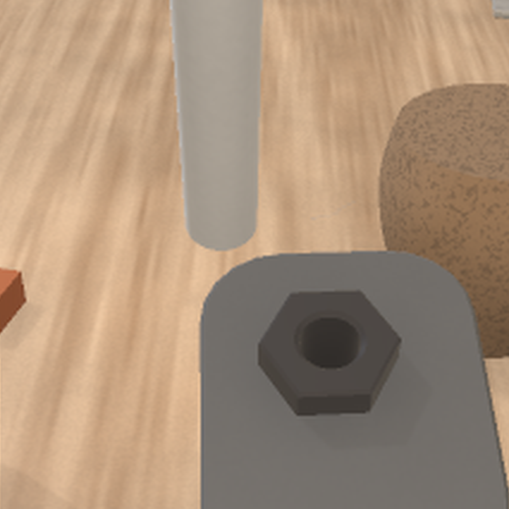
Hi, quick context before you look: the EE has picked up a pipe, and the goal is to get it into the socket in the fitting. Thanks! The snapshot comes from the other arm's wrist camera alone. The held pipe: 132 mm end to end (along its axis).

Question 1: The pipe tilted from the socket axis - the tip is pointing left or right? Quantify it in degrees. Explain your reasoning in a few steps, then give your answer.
Tip at (221, 221)
20 mm back along its center line: (218, 68)
If it were straight, that would be at (212, 59)
The difference has a component of 6.4 px right
At about 12.81 px/mm, that's 6.4 / 12.81 = 0.5 mm
Its back end leans asin(0.5 / 20) = 1° that way, so its tip points left
Final answer: left, 1°
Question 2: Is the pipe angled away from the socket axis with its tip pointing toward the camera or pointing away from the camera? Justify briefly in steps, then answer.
If it were straight, the pipe would be seen about 40° from end-on
It's seen about 37° from end-on
Its back end leans 40 - 37 = 3° toward the camera, so its tip points away from the camera
Final answer: away
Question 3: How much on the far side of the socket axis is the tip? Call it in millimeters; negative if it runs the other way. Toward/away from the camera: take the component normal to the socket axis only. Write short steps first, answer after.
Tip at (221, 221), socket at (330, 339)
Gap along the axis ≈ 22.7 mm
Pushed straight in, it lands at (228, 351)
Its miss has a component of 13.4 px toward the camera
Scale that way ≈ 7.43 px/mm
Offset = 13.4 / 7.43 = 1.8 mm
Final answer: -1.8
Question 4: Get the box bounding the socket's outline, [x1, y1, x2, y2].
[299, 314, 361, 366]
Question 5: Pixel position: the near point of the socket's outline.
(330, 366)
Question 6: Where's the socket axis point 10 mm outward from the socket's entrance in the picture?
(335, 287)
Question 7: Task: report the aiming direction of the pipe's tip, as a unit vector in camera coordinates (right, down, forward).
[-0.11, 0.54, 0.84]
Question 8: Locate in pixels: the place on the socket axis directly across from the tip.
(341, 210)
